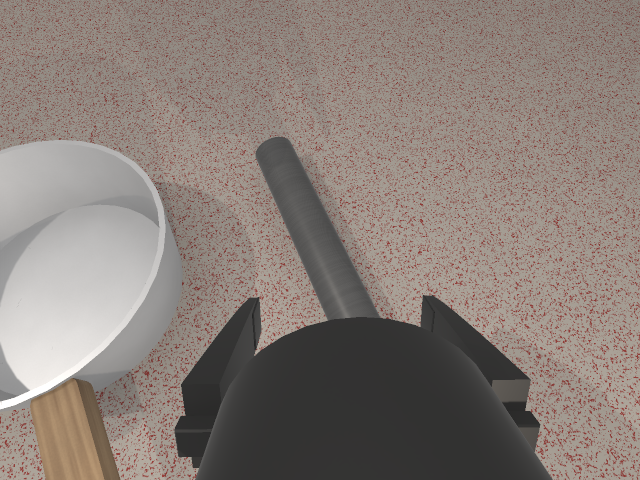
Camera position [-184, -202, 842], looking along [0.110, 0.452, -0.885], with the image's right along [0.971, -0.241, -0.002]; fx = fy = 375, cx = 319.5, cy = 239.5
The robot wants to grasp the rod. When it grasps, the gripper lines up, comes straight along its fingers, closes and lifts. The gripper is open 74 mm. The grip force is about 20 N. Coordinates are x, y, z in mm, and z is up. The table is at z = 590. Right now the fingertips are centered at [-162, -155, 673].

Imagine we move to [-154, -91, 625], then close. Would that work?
No.

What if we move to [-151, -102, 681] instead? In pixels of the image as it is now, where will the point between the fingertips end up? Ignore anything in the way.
[335, 204]

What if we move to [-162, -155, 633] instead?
[337, 334]
